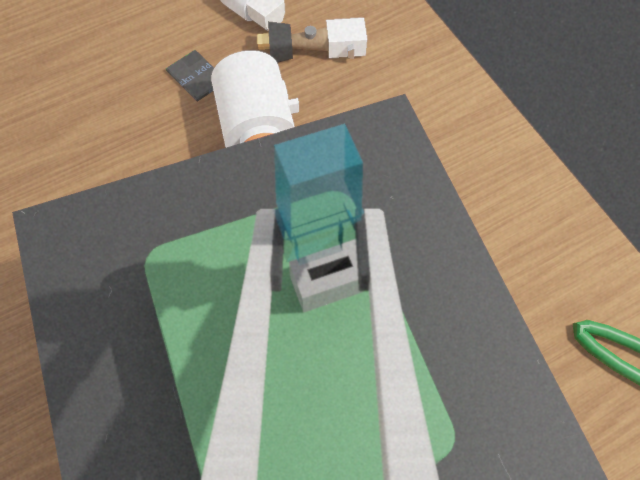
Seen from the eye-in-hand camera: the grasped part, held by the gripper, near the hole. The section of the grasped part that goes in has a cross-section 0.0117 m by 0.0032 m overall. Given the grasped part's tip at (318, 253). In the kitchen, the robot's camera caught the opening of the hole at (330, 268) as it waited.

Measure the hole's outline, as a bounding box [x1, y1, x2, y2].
[306, 255, 353, 281]

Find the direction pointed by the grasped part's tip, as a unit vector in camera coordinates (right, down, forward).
[0.00, 0.44, 0.90]

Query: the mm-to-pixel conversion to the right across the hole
3.7

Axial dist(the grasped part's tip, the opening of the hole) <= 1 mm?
no

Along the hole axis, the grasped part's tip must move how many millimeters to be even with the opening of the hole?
9 mm

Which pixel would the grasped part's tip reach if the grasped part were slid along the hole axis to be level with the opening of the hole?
(318, 267)

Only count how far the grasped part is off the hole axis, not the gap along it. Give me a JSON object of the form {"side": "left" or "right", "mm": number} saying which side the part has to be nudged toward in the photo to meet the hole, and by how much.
{"side": "right", "mm": 3}

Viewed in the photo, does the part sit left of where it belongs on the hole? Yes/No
Yes

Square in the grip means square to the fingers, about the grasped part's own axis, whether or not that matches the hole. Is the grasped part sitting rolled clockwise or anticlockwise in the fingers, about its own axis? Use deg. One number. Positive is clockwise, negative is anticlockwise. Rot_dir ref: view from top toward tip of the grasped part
-20

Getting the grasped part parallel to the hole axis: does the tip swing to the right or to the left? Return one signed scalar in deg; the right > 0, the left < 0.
0
